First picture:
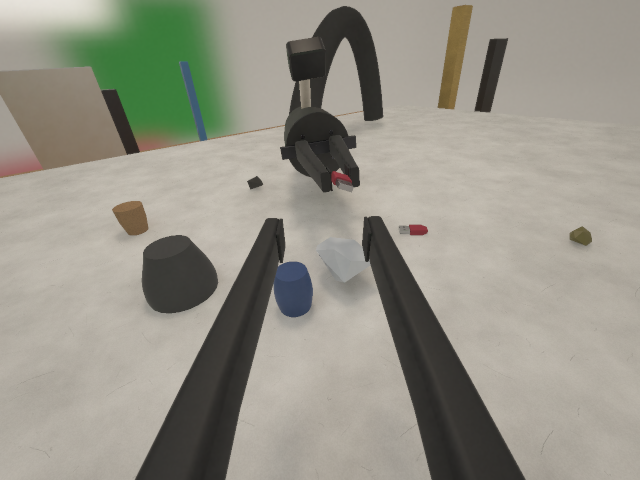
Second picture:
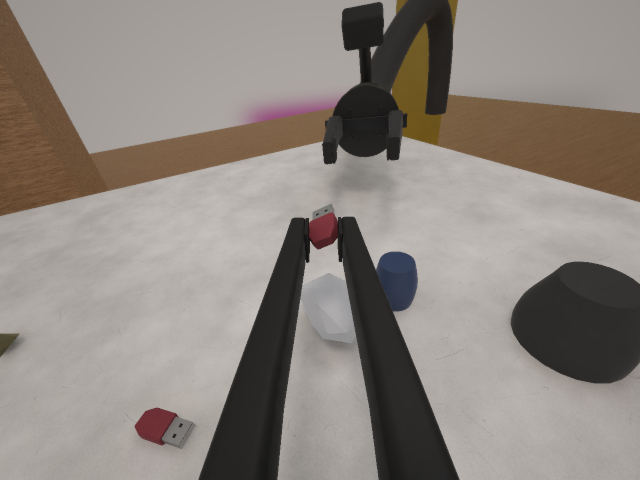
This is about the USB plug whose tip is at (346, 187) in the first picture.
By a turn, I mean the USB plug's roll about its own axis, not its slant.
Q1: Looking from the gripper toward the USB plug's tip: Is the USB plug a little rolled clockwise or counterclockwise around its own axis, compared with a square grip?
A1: counterclockwise
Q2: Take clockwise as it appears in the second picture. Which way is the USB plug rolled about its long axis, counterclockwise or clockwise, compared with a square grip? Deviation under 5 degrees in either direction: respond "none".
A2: counterclockwise
